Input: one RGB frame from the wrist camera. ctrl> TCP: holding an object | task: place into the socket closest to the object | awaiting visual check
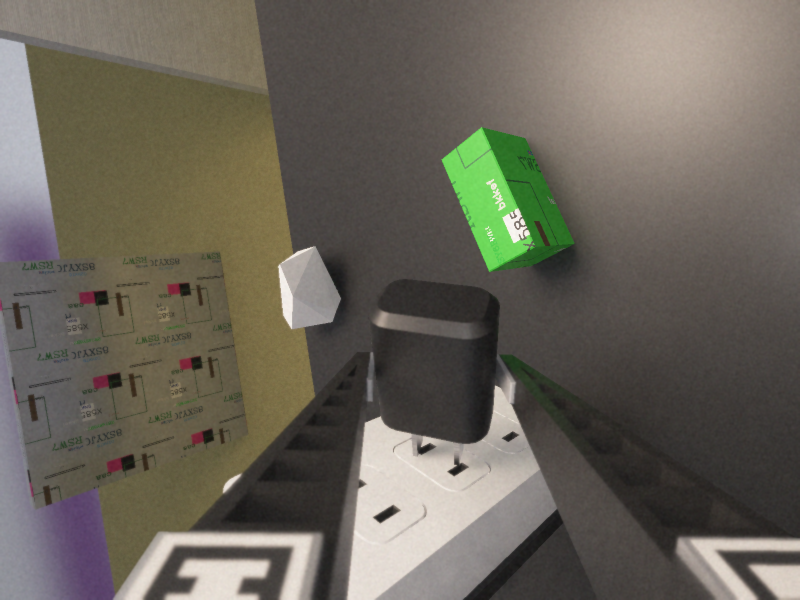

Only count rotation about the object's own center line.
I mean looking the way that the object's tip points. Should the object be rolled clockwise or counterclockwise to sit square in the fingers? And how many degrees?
Counterclockwise, 18°
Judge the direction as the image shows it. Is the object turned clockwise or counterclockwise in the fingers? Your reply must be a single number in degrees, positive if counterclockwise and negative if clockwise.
-18
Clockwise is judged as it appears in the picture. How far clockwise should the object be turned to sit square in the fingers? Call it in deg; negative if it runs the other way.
-18
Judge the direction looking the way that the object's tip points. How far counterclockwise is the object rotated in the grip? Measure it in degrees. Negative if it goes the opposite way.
-18
